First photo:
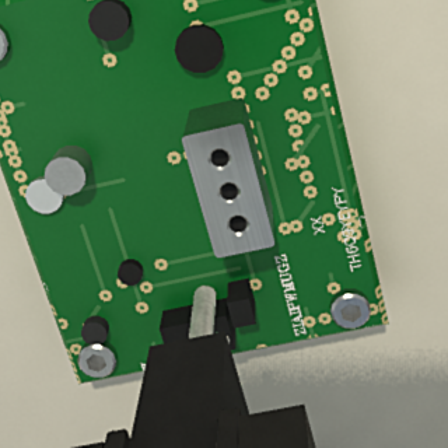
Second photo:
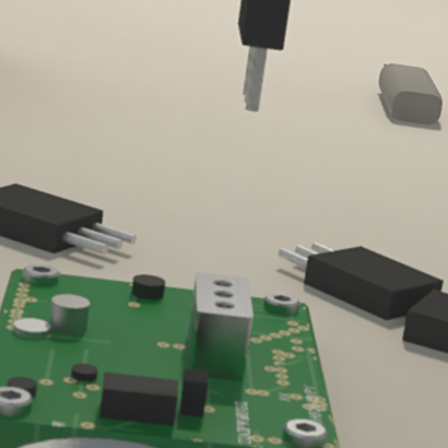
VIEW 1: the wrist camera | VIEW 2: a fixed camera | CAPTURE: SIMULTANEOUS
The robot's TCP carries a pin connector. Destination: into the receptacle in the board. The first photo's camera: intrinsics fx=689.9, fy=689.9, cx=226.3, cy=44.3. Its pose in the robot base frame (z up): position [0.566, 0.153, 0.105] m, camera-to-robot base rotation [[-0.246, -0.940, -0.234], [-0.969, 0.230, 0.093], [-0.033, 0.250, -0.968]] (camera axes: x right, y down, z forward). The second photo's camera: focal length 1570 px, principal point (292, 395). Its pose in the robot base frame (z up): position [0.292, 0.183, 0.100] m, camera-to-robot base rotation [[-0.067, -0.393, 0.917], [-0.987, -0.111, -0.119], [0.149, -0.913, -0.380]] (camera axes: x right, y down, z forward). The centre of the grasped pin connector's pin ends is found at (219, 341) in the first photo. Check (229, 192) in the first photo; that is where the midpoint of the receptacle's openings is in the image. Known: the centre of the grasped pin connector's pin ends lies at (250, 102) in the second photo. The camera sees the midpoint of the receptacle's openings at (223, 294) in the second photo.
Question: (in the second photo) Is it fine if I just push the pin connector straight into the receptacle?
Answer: Yes. It's lined up and straight, so guide it straight in.
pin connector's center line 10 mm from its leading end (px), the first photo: (213, 425)
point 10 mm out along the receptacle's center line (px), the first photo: (226, 229)
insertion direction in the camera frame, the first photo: [0.03, -0.25, 0.97]
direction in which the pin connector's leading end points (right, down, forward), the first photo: [0.03, -0.25, 0.97]
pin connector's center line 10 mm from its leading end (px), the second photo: (260, 35)
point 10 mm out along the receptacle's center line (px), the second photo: (232, 233)
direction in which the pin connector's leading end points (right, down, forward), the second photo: [-0.15, 0.91, 0.38]
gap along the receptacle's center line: 31 mm
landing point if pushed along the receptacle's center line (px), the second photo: (223, 294)
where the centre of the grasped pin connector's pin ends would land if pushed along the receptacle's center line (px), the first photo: (228, 192)
